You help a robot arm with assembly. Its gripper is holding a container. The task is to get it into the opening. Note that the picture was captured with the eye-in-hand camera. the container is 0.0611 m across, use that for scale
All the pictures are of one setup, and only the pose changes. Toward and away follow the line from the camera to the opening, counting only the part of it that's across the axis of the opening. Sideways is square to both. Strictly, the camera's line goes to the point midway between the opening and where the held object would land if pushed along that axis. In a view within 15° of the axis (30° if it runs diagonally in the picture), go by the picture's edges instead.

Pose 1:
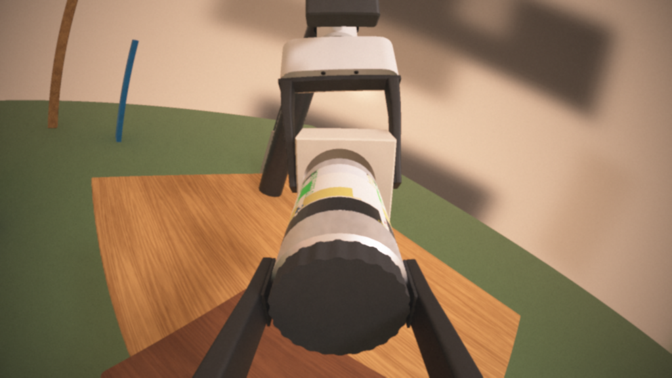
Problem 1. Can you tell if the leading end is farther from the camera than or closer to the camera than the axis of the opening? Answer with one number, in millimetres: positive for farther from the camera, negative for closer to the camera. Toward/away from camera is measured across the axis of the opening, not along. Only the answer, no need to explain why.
0.0
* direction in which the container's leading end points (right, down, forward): [0.01, -0.36, 0.93]

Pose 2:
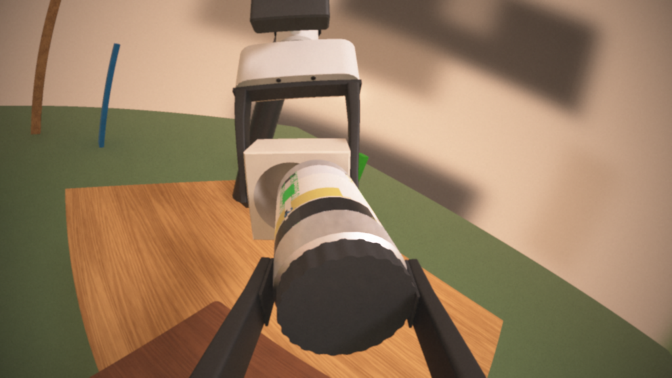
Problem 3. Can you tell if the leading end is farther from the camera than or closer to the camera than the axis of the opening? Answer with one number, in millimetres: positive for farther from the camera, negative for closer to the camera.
-9.5
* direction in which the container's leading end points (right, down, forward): [-0.17, -0.35, 0.92]

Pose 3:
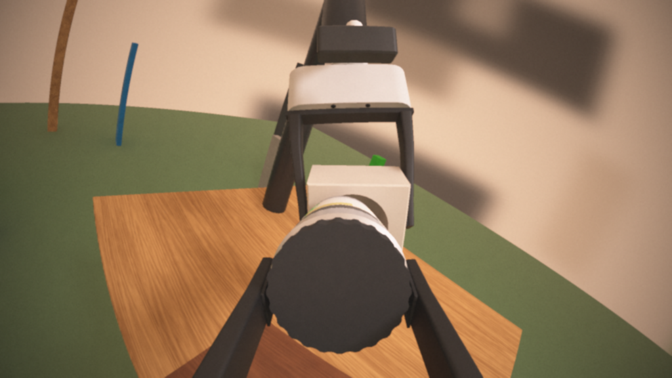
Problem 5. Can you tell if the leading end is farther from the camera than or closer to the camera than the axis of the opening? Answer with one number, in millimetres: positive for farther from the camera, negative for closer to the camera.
-2.5
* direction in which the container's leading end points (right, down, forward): [0.02, -0.04, 1.00]

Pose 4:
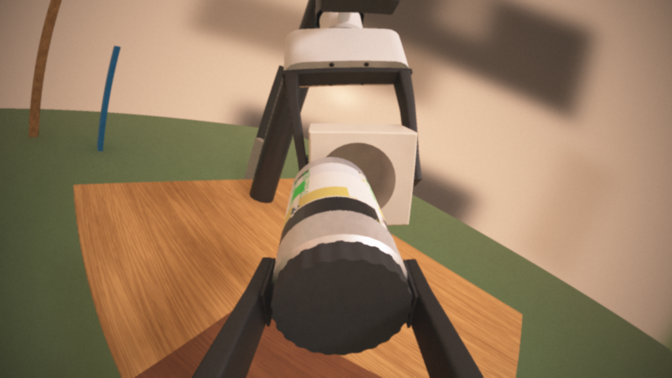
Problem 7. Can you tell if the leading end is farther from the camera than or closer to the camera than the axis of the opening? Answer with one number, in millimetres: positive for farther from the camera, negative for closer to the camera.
3.1
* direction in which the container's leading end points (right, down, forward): [-0.06, -0.37, 0.93]

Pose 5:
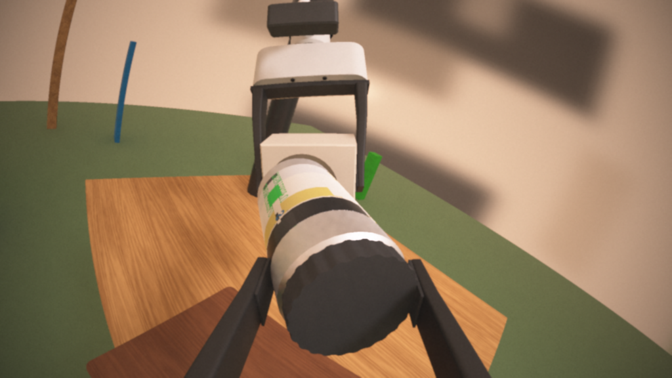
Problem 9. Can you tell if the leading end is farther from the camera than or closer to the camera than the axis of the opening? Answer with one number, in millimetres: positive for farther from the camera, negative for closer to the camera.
-7.4
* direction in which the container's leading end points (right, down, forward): [-0.31, -0.36, 0.88]

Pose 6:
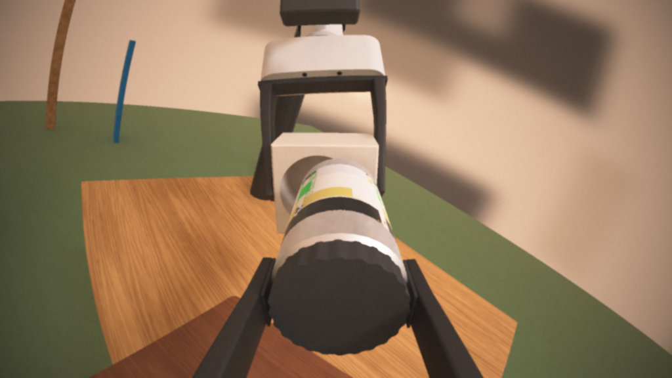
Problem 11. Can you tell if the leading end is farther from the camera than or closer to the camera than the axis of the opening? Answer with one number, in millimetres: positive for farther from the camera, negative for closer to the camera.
-3.2
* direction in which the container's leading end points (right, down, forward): [0.00, -0.36, 0.93]

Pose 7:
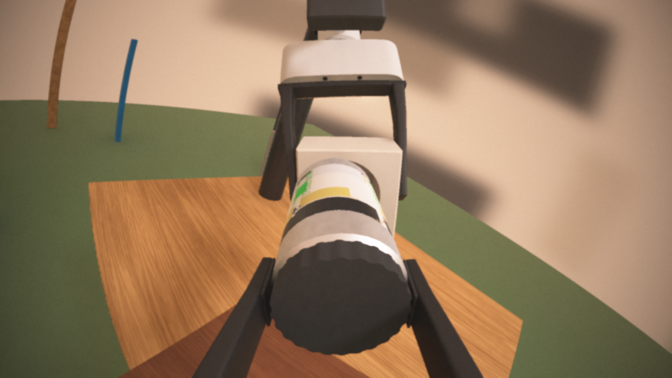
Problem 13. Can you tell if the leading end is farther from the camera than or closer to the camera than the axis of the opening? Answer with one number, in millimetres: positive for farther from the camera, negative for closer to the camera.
-6.4
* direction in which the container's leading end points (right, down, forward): [-0.04, -0.36, 0.93]

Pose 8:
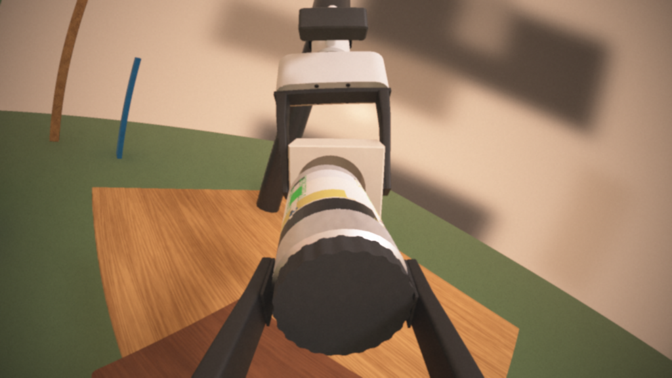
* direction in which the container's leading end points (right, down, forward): [-0.09, -0.31, 0.95]
